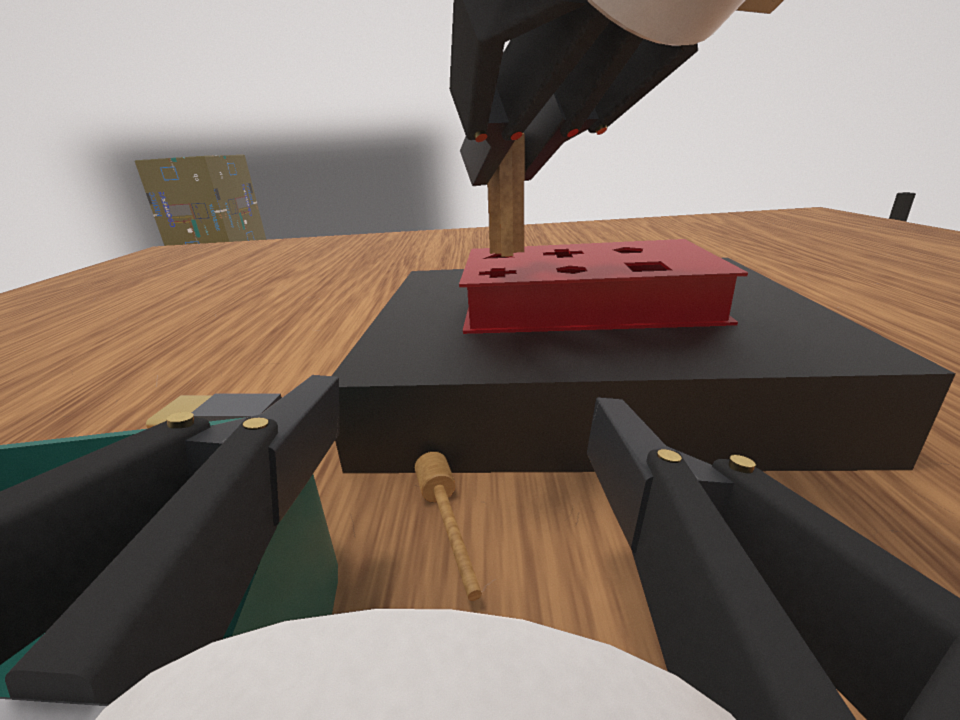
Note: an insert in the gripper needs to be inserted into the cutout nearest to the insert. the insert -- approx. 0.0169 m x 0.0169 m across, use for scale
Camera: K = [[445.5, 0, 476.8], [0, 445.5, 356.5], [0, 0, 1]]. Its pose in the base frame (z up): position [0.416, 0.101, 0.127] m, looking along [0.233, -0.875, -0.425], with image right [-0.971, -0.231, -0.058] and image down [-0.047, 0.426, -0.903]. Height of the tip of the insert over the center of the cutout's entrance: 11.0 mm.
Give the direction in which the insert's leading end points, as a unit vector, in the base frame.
[0.02, -0.05, -1.00]

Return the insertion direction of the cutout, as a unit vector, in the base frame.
[0.00, 0.00, -1.00]

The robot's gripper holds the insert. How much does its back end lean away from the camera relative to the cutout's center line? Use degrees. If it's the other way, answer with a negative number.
-3

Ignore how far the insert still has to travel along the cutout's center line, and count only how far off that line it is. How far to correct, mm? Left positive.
5 mm

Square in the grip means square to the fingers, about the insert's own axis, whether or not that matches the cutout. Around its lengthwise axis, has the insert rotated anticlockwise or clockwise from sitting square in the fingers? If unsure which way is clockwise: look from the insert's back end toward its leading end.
Clockwise

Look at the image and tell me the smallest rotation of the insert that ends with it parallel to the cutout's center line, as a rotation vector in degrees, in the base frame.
[3, 1, 0]
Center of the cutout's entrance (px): [497, 272]
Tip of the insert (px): [506, 251]
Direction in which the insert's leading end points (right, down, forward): [0.05, 0.88, 0.47]
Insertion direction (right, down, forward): [0.06, 0.90, 0.43]
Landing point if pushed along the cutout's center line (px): [507, 273]
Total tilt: 3 degrees
